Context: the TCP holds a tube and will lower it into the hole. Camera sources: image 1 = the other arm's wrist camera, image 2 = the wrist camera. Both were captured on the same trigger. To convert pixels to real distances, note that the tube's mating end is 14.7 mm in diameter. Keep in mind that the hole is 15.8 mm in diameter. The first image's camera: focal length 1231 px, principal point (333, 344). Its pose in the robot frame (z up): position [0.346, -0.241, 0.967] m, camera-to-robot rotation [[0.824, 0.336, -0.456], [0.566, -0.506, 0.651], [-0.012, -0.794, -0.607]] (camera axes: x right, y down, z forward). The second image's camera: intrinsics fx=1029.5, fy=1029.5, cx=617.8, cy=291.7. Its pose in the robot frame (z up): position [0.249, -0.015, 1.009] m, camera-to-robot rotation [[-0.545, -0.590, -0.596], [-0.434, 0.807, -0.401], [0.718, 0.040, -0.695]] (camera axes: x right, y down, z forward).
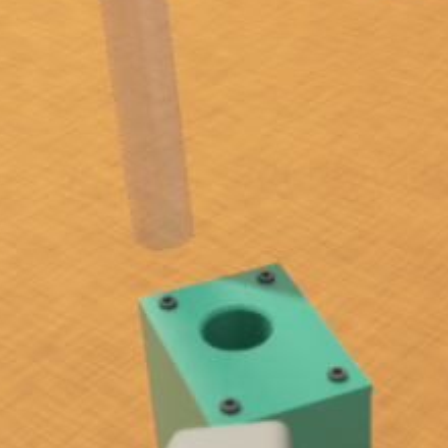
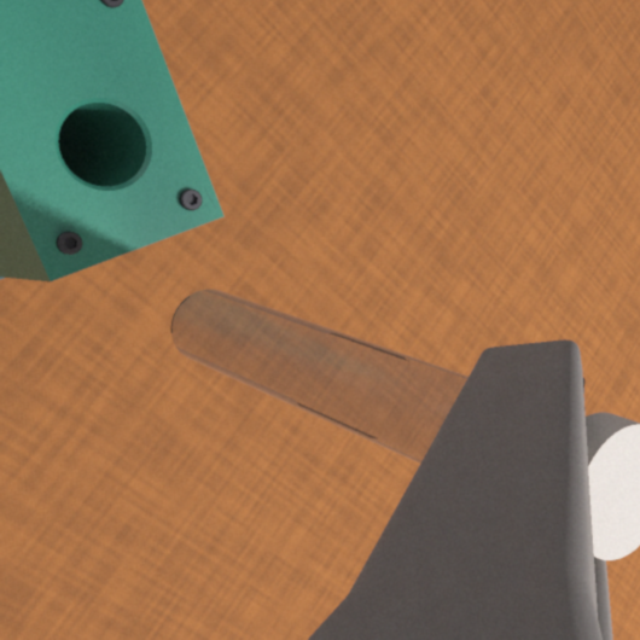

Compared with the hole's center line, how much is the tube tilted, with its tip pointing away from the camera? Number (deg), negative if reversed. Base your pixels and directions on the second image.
-2
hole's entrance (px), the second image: (105, 144)
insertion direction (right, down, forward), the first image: [0.01, 0.79, 0.61]
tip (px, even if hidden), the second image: (205, 324)
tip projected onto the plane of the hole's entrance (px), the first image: (165, 246)
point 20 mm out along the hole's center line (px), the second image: (147, 137)
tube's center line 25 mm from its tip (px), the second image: (268, 349)
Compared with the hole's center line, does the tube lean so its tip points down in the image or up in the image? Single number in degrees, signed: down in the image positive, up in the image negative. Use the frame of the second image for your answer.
-7
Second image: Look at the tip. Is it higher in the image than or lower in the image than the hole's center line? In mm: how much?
35 mm lower
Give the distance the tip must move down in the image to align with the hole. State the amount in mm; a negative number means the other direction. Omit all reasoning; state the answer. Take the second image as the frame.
-35
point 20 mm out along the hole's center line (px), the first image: (231, 251)
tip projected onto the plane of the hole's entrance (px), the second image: (200, 323)
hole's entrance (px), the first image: (237, 327)
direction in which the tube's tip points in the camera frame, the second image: [-0.73, -0.17, 0.66]
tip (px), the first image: (164, 238)
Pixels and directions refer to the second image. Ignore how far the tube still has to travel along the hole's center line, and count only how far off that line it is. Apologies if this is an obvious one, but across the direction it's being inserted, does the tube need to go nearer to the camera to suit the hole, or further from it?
nearer
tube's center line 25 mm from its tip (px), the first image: (151, 140)
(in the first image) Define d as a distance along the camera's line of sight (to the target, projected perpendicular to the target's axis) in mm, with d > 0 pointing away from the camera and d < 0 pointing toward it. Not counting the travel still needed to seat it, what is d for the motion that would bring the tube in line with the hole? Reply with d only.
-36
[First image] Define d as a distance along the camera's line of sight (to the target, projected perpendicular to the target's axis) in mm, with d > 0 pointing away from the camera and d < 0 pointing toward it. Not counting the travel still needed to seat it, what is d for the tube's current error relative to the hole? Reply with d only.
36
